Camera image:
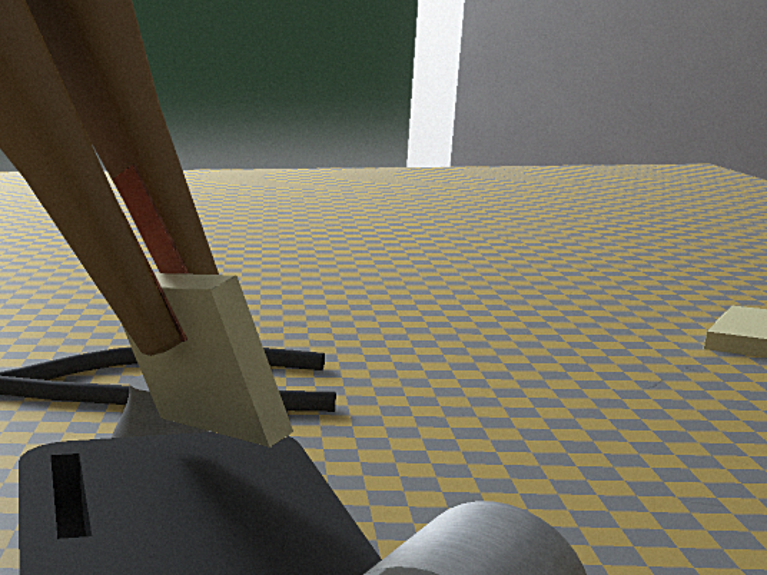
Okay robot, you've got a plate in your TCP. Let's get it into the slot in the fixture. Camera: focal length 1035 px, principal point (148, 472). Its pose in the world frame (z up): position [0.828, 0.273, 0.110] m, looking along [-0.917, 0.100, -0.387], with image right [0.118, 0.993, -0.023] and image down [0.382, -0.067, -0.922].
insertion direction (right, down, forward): [0.02, 0.92, 0.39]
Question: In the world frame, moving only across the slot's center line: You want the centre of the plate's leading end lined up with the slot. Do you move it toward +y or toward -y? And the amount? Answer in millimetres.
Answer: 36 mm -y
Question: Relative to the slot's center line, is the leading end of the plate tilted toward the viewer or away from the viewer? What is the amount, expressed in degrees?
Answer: 1° away
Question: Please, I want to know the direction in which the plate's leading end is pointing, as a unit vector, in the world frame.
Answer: [0.02, 0.34, -0.94]
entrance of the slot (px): (69, 492)
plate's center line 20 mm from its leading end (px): (191, 347)
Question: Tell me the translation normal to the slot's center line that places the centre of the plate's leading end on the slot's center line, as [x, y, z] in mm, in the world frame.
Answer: [7.3, -36.2, 0.0]
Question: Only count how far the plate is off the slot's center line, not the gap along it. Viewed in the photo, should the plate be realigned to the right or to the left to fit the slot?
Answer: Left
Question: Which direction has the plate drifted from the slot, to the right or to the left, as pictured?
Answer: It has drifted to the right.
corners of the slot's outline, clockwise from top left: (50, 455), (79, 453), (92, 536), (57, 539)
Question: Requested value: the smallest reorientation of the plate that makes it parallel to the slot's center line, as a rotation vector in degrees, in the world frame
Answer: [-20, 1, 0]
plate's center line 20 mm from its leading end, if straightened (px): (222, 341)
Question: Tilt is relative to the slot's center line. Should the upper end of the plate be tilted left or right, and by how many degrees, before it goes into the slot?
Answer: Right, 20 degrees
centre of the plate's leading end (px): (222, 425)
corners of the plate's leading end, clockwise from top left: (161, 418), (182, 405), (293, 432), (269, 447)
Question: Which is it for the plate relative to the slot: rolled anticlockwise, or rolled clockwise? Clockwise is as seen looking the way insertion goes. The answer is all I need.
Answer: anticlockwise
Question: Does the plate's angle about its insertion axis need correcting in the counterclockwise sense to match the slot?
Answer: No.
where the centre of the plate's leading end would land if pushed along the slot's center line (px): (222, 469)
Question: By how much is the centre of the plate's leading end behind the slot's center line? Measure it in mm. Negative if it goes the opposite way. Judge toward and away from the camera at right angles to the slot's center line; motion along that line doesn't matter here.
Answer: 11
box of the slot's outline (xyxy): [50, 453, 92, 539]
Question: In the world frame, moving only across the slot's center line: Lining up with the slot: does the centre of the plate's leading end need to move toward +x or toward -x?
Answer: +x
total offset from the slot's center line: 37 mm
